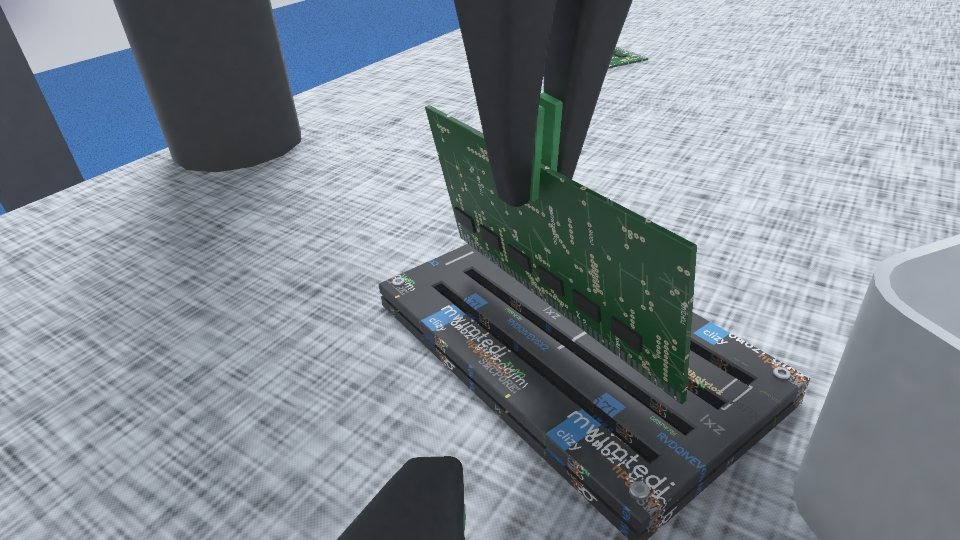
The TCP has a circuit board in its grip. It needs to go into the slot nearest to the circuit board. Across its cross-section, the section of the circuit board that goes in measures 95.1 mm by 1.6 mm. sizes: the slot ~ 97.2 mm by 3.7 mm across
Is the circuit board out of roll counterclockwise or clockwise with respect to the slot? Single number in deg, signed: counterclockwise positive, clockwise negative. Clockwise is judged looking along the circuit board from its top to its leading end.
-1
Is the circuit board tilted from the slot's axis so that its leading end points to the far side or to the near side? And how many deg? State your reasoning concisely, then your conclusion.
If it were straight, the circuit board would be seen about 52° from end-on
It's seen about 44° from end-on
Its top leans 52 - 44 = 8° to the near side, so its leading end points to the far side
Answer: 8° to the far side
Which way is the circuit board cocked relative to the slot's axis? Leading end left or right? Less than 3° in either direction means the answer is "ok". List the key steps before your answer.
Leading end at [553, 305]
30 mm back along its center line: [541, 227]
If it were straight, that would be at [554, 217]
The difference has a component of 12.8 px left
At about 3.8 px/mm, that's 12.8 / 3.8 = 3.4 mm
Its top leans asin(3.4 / 30) = 7° that way, so its leading end points right
Answer: Right
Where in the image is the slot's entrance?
[559, 335]
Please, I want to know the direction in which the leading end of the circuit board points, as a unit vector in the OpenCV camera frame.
[0.19, 0.72, 0.66]
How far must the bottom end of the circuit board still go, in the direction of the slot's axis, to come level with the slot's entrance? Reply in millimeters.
13.5 mm
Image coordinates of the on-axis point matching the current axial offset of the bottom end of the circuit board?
[559, 301]
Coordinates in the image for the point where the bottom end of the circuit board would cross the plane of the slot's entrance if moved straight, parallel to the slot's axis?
[553, 339]
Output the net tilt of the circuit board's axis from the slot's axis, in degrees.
11
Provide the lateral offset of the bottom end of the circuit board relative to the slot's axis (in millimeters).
2.8
